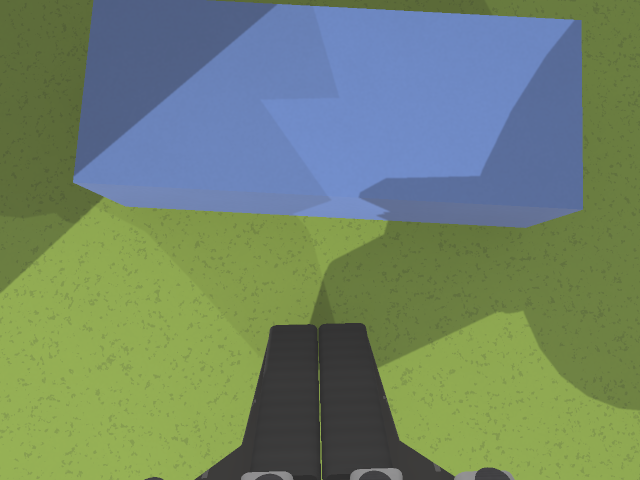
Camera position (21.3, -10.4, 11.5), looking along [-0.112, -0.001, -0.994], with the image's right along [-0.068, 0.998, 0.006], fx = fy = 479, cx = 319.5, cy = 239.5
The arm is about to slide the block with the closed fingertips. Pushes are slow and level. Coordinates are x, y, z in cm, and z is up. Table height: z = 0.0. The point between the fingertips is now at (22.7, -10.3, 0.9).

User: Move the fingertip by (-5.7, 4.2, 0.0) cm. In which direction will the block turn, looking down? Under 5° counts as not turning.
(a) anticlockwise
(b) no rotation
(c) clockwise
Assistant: a

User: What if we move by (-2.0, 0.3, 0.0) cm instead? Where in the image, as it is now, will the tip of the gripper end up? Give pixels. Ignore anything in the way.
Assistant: (338, 269)
